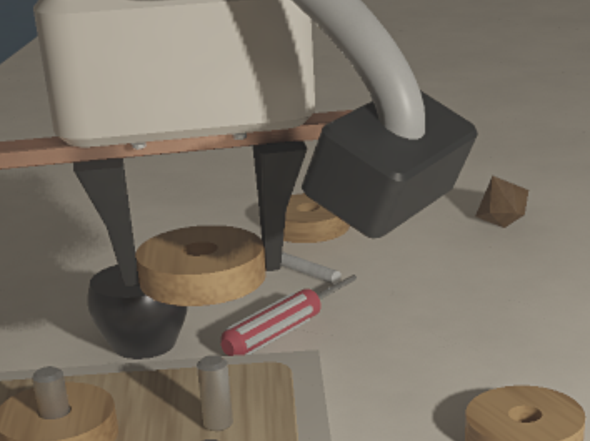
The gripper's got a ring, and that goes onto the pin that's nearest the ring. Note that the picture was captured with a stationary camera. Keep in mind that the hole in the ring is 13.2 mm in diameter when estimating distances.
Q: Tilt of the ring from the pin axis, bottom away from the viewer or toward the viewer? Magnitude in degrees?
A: 0°
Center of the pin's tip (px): (211, 360)
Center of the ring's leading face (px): (203, 279)
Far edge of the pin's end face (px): (211, 355)
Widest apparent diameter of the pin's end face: 22 px
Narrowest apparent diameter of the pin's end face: 10 px
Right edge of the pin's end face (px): (222, 359)
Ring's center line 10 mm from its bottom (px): (200, 254)
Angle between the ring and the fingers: 0°
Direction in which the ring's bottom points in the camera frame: [0.04, 0.85, 0.53]
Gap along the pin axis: 33.5 mm
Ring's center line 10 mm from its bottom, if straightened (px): (200, 254)
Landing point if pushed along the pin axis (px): (211, 360)
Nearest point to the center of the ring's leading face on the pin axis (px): (203, 279)
